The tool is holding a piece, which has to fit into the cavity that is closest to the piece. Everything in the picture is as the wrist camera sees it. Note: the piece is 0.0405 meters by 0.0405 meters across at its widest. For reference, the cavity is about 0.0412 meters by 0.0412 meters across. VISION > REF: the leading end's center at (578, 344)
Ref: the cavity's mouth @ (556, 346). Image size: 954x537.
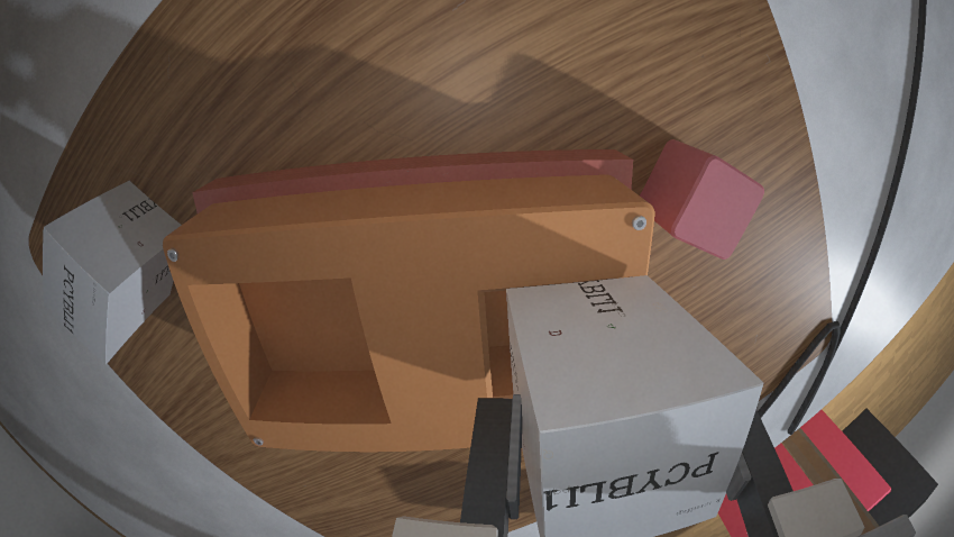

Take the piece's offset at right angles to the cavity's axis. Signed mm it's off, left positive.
-6.5 mm
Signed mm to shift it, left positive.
6.5 mm
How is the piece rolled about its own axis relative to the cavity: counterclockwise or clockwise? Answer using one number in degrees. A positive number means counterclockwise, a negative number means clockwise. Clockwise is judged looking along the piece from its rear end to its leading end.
1
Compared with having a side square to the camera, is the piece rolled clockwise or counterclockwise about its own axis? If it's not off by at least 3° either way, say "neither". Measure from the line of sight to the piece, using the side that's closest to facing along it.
clockwise
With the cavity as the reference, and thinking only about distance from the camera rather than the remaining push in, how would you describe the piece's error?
Closer to the camera than the target
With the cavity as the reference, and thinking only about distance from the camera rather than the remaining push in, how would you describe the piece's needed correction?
Further from the camera
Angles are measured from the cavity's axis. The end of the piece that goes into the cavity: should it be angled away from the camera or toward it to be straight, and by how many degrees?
Toward the camera, 7°
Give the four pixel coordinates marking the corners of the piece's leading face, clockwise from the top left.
(506, 288), (646, 274), (636, 387), (514, 405)
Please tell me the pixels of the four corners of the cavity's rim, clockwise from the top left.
(484, 295), (626, 282), (612, 384), (493, 400)
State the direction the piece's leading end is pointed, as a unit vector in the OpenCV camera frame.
[-0.16, -0.26, 0.95]
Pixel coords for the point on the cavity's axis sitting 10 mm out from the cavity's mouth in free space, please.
(563, 367)
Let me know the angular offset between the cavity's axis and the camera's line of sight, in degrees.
41°
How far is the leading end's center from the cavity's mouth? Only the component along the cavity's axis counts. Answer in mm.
4.6 mm
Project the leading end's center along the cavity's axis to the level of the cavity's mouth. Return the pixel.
(574, 335)
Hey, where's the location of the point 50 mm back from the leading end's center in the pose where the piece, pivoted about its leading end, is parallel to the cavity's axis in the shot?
(639, 483)
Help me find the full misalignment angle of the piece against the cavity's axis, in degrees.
7°
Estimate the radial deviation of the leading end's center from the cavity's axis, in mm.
6.6 mm
